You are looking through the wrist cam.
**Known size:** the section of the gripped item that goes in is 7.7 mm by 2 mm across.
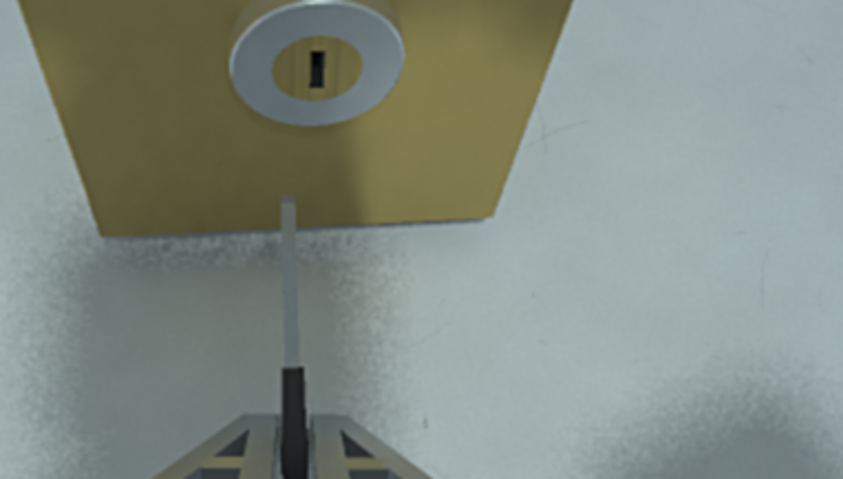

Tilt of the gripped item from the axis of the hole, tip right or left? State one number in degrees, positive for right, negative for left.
3
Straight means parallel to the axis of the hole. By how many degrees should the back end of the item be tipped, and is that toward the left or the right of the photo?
3°, toward the right.
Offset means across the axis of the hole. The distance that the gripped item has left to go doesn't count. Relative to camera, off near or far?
Far
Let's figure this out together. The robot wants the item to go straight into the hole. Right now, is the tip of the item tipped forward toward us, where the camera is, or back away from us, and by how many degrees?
Forward toward us, 2 degrees.
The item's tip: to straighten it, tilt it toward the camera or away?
Away, by 2°.
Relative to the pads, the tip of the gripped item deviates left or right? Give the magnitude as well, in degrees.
Left, 2 deg
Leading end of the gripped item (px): [287, 199]
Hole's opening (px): [317, 69]
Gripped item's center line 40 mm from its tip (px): [294, 455]
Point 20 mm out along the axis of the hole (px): [327, 181]
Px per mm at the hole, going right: 6.7
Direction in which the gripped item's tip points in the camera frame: [-0.03, -0.95, 0.32]
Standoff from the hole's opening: 17.7 mm
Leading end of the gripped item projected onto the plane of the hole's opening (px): [280, 103]
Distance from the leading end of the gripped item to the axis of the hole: 9.1 mm
